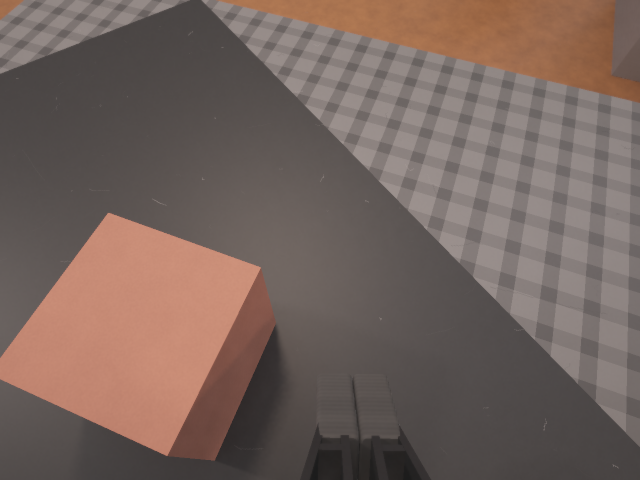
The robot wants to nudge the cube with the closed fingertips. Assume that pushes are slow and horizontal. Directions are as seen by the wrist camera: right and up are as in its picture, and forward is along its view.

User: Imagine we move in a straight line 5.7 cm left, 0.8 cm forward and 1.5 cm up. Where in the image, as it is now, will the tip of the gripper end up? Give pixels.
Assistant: (169, 337)

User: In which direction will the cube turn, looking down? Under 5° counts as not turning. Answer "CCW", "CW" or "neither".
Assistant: neither
